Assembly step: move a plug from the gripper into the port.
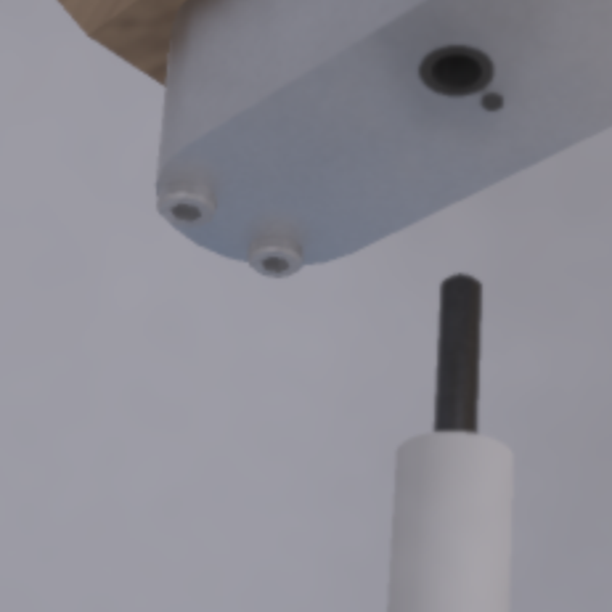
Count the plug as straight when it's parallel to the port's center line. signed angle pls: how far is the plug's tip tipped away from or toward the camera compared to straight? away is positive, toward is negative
-1.7°
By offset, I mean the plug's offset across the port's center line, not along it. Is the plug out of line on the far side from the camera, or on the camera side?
On the far side from the camera, 16.9 mm.
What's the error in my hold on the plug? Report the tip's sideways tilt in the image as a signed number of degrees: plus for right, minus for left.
2.4°
